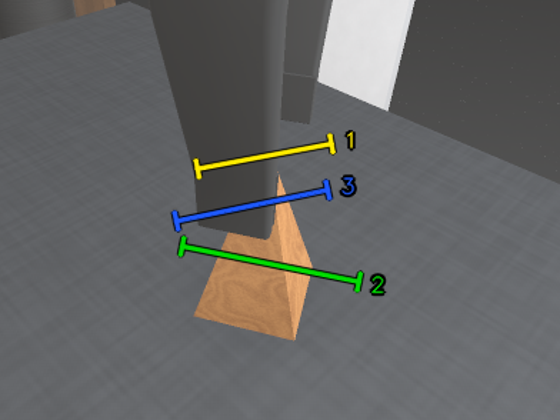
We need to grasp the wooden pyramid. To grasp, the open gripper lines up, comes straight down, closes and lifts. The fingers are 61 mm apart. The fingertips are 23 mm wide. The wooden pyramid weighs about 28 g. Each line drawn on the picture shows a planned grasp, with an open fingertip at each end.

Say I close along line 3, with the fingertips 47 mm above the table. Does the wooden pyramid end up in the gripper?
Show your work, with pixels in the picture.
Open fingertips: [176, 221] and [327, 189]
Way in: clear.
The fingers overlap it by 24 mm from their tips.
Width at the pads: 21 mm
Once gripped, the pads press on it about 20° from head-on.
Weight: about 28 g
Center of mass: [257, 259], 0 mm horizontally from the middle of where it's gripped
The pads can hold that.
Answer: Yes
